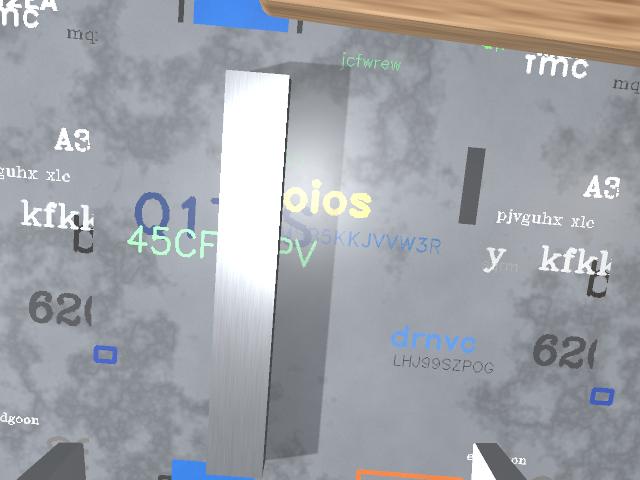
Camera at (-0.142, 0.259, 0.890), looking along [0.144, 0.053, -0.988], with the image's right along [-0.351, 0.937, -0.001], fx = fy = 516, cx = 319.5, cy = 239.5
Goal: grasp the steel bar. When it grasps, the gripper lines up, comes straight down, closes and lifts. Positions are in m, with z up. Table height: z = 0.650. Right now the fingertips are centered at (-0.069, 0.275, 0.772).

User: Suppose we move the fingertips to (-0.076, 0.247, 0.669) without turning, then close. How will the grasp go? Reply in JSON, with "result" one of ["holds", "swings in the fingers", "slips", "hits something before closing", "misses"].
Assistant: {"result": "misses"}

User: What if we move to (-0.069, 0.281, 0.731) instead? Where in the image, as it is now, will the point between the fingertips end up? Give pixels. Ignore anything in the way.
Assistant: (305, 394)

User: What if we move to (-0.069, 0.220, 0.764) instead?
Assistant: (79, 373)

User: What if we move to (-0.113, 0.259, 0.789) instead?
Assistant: (272, 295)

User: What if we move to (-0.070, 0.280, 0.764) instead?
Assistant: (298, 446)
